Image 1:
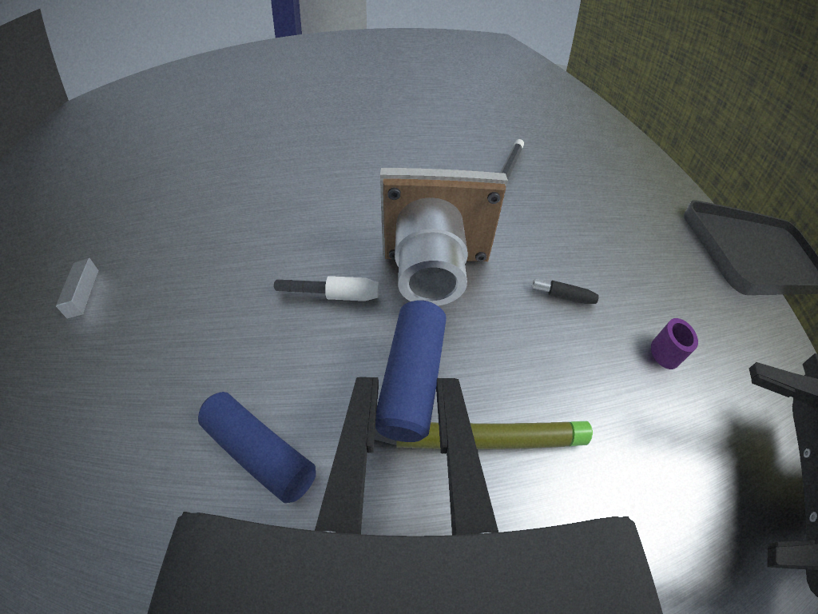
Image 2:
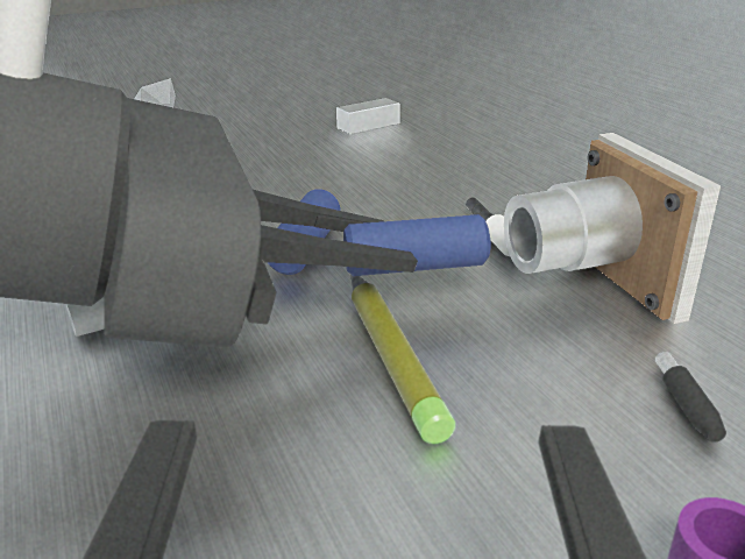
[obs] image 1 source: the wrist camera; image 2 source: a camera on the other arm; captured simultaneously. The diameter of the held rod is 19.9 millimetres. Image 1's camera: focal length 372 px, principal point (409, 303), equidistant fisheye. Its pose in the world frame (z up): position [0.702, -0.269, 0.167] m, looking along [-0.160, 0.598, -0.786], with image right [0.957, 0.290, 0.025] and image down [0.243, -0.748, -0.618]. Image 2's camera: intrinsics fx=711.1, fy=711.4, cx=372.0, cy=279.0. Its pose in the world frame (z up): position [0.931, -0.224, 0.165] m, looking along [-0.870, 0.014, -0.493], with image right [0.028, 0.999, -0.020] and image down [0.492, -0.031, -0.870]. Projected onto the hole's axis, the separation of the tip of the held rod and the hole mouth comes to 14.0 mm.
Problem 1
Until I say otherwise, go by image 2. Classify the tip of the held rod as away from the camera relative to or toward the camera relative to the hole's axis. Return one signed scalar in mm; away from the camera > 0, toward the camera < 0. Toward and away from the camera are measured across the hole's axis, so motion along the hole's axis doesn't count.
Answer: 5
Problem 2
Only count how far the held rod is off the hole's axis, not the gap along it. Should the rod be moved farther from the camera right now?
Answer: No
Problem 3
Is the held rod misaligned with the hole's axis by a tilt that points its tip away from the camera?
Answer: no
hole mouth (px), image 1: (432, 284)
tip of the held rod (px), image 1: (423, 312)
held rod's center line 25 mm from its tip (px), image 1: (413, 362)
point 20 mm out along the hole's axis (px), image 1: (434, 321)
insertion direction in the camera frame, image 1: [0.01, -0.79, 0.62]
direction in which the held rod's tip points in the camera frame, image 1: [0.17, -0.77, 0.62]
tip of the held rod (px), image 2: (484, 239)
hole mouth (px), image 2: (522, 234)
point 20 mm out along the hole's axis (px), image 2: (475, 242)
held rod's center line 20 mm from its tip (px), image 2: (434, 243)
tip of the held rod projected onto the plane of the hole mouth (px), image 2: (516, 234)
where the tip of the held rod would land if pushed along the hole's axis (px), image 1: (422, 287)
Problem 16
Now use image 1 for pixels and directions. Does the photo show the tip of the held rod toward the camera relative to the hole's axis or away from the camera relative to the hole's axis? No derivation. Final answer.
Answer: away
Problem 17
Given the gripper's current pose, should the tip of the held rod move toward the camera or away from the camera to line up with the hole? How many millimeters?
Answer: toward, 1 mm
